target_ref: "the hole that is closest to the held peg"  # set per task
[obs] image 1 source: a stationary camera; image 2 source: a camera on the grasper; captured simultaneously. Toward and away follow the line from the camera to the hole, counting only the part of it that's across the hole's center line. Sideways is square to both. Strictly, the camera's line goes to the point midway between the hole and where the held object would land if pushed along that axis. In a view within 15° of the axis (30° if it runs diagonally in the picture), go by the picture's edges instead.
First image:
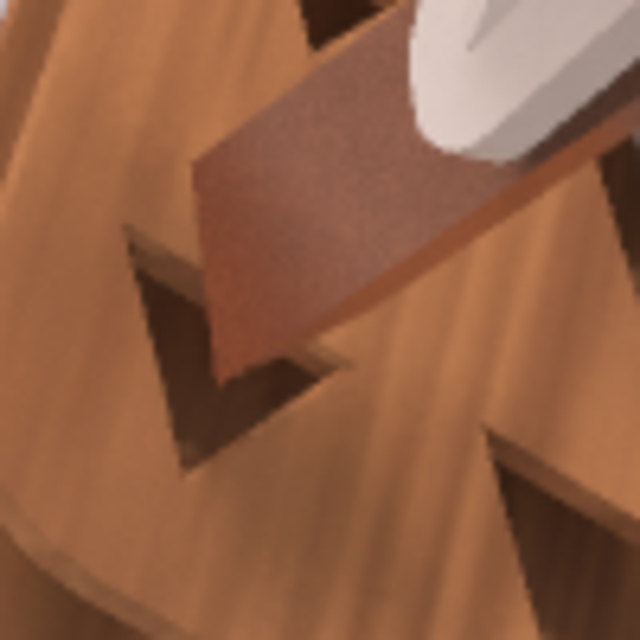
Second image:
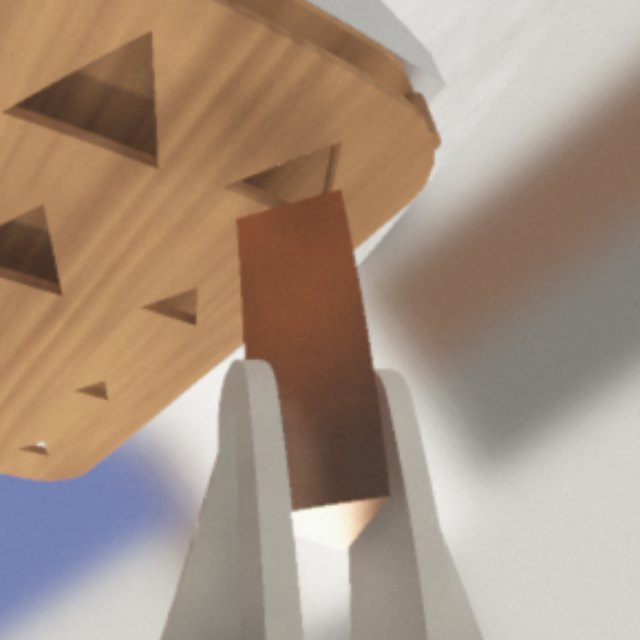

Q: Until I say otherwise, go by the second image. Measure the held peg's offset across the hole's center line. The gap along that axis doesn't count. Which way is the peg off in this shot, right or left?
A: It's off to the left.
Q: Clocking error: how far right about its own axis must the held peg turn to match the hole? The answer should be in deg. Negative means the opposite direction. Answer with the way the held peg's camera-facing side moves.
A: -5
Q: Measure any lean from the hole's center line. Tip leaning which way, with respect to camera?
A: Away from the camera.
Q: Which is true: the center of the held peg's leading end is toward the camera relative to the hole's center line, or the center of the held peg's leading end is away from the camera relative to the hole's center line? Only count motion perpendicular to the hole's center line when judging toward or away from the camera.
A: away
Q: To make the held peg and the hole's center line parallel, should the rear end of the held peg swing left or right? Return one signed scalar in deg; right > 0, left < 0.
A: 1
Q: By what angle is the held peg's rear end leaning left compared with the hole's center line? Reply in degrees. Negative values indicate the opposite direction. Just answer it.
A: 1
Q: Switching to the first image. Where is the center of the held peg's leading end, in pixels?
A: x=261, y=285
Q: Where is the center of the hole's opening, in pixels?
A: x=223, y=356
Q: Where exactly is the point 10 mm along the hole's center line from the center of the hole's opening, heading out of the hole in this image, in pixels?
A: x=289, y=300
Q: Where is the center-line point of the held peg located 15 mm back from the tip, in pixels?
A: x=370, y=208
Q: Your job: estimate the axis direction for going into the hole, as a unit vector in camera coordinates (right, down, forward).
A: [-0.58, 0.48, 0.66]
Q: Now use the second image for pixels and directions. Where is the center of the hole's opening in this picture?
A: x=295, y=187
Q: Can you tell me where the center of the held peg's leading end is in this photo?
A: x=297, y=225
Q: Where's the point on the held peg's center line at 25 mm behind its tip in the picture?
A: x=311, y=332
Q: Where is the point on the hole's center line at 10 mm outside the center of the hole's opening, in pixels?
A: x=302, y=227
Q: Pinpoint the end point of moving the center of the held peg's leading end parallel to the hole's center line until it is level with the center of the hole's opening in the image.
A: x=293, y=198
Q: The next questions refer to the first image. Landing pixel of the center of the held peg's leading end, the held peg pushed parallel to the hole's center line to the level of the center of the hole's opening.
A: x=216, y=324
